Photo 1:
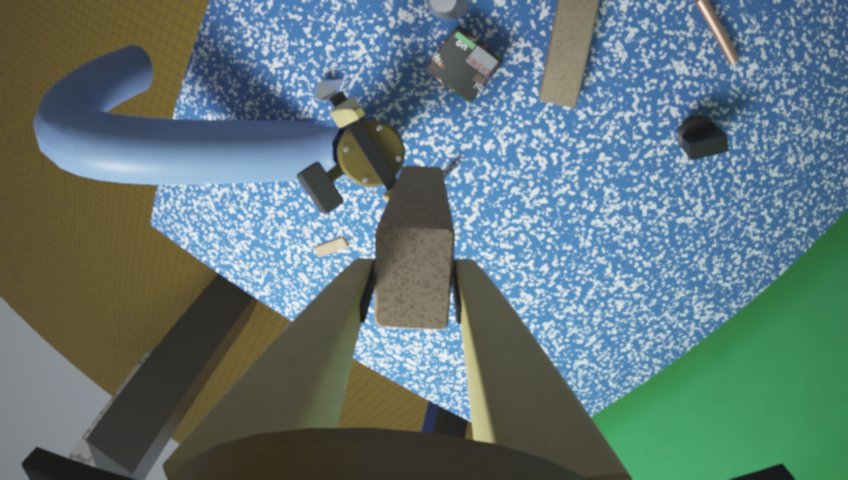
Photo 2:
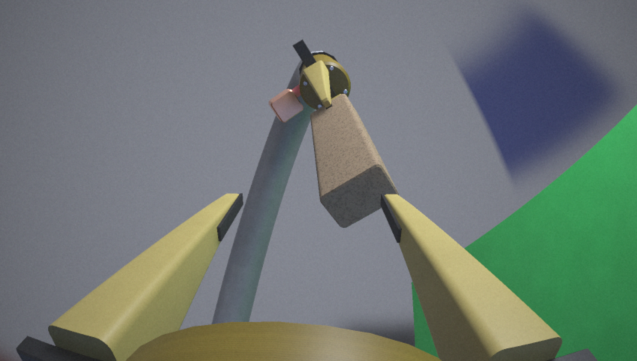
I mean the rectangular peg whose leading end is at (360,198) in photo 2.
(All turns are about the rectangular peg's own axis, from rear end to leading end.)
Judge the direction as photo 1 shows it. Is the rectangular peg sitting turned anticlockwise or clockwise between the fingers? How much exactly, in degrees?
3 deg clockwise
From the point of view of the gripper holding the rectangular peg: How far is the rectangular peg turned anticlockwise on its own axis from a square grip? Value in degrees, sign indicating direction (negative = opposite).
-3
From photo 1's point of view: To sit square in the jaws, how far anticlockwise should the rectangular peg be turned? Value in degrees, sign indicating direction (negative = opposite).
3
